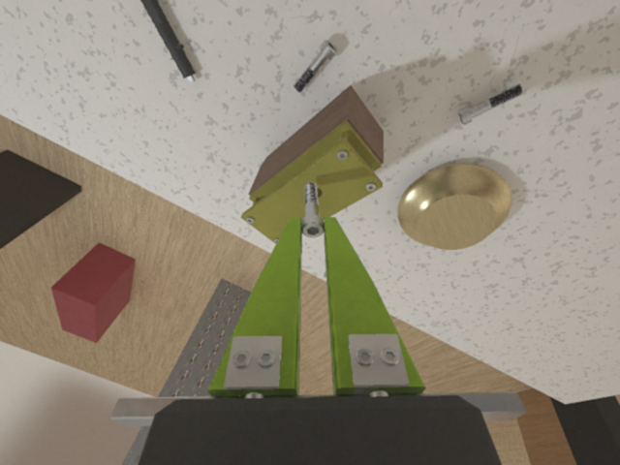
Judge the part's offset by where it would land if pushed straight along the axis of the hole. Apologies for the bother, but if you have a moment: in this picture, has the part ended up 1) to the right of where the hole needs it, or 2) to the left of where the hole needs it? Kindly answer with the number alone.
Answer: 2

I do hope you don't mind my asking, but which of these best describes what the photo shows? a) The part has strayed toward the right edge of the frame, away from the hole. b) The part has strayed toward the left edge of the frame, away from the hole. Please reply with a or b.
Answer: b

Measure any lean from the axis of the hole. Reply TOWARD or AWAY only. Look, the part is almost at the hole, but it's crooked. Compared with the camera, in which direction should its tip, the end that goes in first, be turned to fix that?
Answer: TOWARD

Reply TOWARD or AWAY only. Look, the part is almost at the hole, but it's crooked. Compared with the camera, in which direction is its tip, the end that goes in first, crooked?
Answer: AWAY

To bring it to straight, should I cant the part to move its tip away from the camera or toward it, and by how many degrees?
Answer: Tip toward the camera, 2°

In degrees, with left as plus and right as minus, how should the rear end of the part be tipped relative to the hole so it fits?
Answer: +8°

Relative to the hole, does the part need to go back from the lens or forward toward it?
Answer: Back from the lens, 8.1 mm.

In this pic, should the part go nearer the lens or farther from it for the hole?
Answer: Farther

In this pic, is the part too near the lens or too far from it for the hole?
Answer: Too near
